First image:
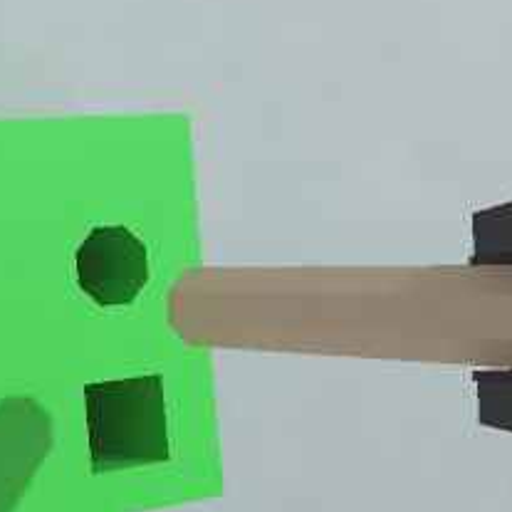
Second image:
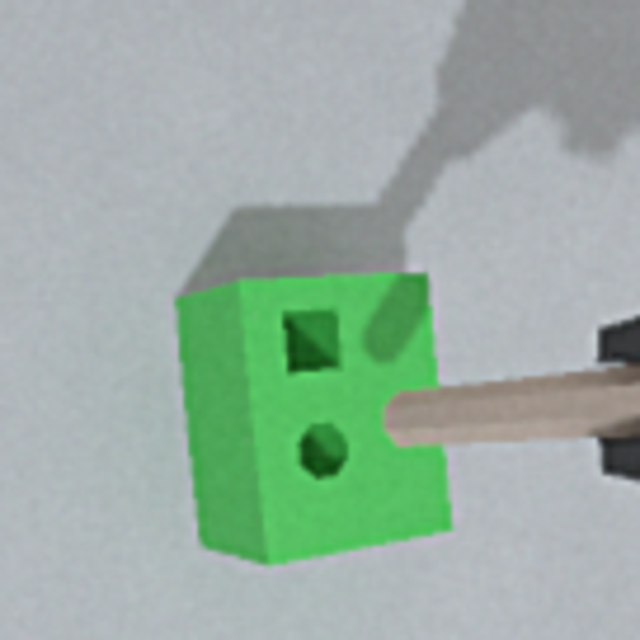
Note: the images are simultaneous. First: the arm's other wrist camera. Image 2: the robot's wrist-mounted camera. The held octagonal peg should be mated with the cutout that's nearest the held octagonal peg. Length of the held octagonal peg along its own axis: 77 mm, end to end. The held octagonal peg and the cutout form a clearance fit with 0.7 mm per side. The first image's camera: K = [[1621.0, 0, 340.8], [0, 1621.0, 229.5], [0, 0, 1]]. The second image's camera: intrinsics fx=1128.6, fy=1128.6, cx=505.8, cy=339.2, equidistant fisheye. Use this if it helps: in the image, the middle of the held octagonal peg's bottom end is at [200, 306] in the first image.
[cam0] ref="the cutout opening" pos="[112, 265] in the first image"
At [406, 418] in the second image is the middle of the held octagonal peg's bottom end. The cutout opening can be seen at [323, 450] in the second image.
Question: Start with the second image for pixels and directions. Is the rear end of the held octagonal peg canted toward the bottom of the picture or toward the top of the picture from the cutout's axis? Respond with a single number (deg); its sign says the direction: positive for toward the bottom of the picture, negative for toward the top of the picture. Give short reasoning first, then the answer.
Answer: Leading end at [406, 418]
50 mm back along its center line: [579, 405]
If it were straight, that would be at [575, 417]
The difference has a component of 12.4 px toward the top of the picture
At about 6.46 px/mm, that's 12.4 / 6.46 = 1.9 mm
Its rear end leans asin(1.9 / 50) = 2° that way, so its leading end points toward the bottom of the picture
=> -2

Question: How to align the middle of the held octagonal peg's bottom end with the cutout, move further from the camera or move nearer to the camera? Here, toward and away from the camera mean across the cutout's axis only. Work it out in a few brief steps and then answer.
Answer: The second image: leading end at [406, 418], cutout at [323, 450]
The first image: leading end at [200, 306], cutout at [112, 265]
Let g be the gap along the axis, d the offset away from the second image's camera, and s the offset downward in the second image
s ≈ -6.8 mm
In the second image it looks 15.4 mm out along the axis: 0.46 g + 0.89 d + 0.03 s = 15.4
In the first image it looks 11.0 mm out along the axis: 0.48 g - 0.87 d + 0.11 s = 11.0
Solving: g = 29.0 mm, d = 2.5 mm
=> nearer

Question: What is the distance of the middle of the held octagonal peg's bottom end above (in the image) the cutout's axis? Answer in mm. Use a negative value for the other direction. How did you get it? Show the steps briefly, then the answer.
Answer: Leading end at [406, 418], cutout at [323, 450]
Gap along the axis ≈ 29.1 mm
Pushed straight in, it lands at [334, 419]
Its miss has a component of 31.9 px toward the top of the picture
Scale that way ≈ 4.73 px/mm
Offset = 31.9 / 4.73 = 6.7 mm
=> 6.7
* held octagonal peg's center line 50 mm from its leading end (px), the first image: [438, 313]
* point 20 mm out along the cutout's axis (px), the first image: [182, 259]
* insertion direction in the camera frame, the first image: [-0.60, 0.06, 0.80]
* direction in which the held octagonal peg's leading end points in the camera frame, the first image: [-0.58, 0.02, 0.81]
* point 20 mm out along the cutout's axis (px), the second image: [370, 453]
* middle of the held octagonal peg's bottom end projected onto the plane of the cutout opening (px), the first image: [95, 310]

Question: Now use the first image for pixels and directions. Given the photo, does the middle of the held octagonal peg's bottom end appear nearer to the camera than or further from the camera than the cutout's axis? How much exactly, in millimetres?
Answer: nearer, 3.2 mm

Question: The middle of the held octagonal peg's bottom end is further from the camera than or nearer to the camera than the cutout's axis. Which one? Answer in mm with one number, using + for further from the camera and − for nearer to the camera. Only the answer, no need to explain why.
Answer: -3.2
